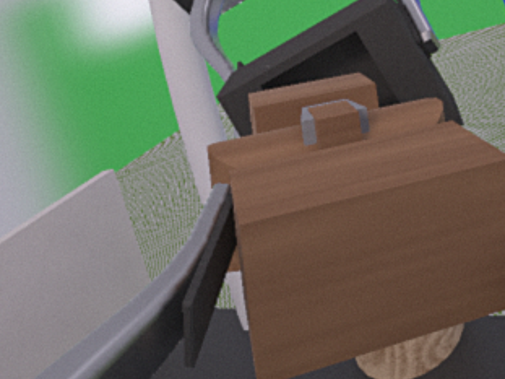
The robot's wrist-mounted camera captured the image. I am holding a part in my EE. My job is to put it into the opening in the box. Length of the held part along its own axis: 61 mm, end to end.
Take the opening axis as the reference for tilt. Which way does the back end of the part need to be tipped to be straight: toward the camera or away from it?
The back end needs to be tipped away from the camera.
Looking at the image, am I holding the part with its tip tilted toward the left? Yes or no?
Yes
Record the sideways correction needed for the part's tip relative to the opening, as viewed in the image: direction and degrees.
Right, 17°
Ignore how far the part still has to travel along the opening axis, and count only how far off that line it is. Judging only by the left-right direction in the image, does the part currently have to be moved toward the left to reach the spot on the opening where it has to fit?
No
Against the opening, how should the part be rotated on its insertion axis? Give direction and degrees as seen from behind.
Anticlockwise 24°
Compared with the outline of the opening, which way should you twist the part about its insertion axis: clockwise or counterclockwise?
Twist it counterclockwise.
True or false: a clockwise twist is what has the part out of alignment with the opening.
True
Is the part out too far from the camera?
Yes
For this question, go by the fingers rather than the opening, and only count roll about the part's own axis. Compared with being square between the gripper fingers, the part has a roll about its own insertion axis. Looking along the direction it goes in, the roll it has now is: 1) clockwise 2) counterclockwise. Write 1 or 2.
2
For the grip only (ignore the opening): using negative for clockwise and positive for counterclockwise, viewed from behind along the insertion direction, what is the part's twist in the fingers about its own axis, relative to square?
8°
